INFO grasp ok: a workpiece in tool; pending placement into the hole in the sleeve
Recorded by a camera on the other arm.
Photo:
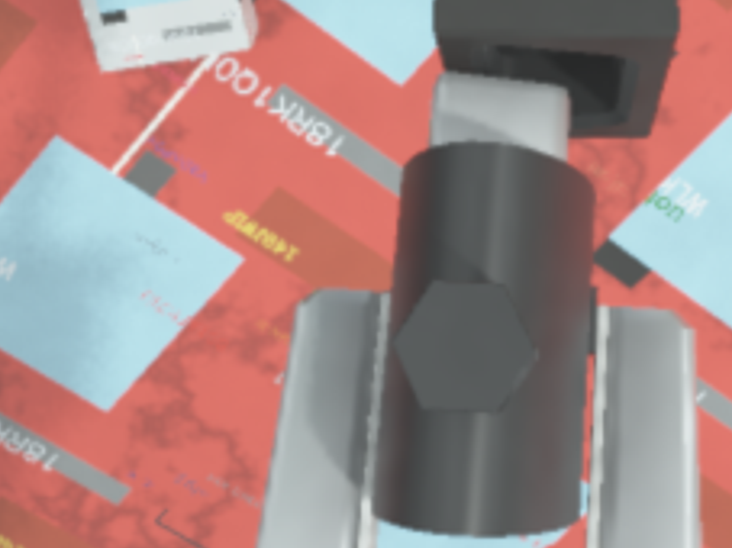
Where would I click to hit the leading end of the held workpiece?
[507, 107]
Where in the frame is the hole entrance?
[555, 94]
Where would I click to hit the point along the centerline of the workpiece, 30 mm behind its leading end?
[479, 498]
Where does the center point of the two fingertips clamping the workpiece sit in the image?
[496, 300]
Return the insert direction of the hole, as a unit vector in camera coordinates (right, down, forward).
[0.01, -0.94, 0.35]
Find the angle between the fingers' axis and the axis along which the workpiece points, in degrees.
0°
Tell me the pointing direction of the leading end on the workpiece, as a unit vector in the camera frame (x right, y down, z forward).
[0.06, -0.95, 0.30]
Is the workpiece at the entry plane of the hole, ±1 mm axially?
Yes
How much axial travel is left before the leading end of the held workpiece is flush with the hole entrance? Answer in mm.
1 mm
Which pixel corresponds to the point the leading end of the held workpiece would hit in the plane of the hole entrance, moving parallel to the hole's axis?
[507, 96]
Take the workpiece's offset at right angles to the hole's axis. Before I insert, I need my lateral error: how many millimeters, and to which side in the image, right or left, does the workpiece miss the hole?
4 mm, left
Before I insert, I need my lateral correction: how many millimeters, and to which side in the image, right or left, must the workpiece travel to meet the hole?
4 mm, right
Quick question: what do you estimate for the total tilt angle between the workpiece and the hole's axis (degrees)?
4°
